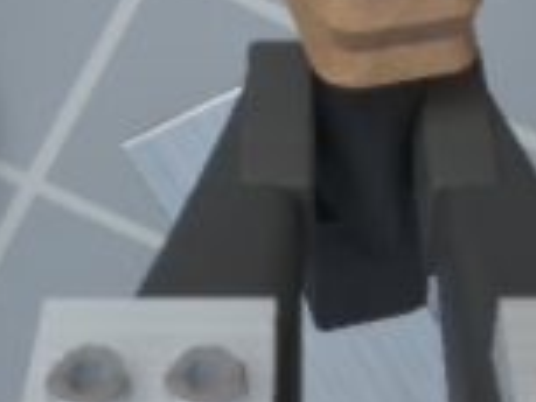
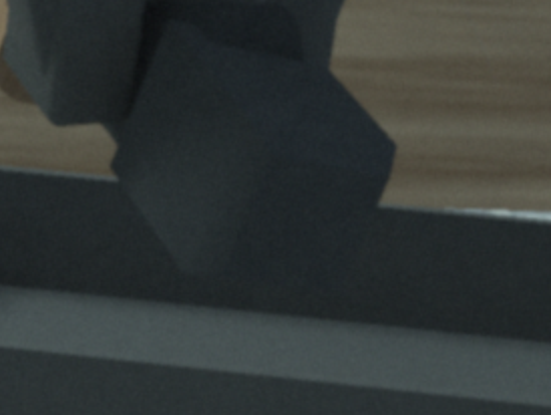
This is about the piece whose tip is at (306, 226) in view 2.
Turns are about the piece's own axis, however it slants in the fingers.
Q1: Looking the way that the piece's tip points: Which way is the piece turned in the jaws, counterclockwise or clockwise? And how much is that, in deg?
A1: Counterclockwise, 15°

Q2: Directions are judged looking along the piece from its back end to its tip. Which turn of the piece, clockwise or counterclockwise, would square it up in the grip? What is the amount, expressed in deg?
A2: Clockwise, 15°

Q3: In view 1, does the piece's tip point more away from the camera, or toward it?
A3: Away
